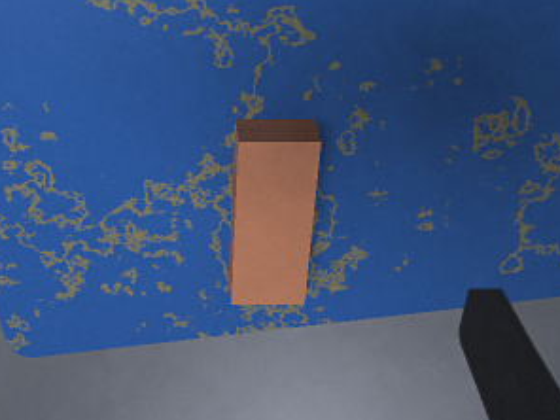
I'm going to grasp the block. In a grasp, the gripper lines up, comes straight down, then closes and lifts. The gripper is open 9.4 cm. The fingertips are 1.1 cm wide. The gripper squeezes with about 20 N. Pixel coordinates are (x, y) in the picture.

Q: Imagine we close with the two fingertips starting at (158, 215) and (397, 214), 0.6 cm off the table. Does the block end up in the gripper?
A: Yes.
